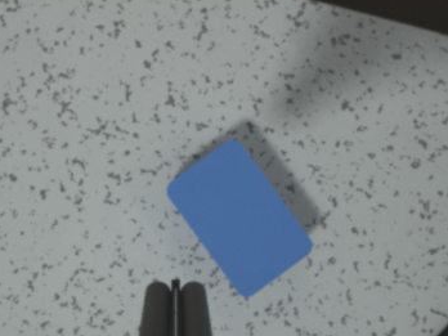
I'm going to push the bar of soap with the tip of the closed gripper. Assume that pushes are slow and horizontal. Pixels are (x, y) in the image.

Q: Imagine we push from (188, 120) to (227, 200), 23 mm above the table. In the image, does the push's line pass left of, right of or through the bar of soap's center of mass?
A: Through it

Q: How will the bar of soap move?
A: It slides along with almost no turn.
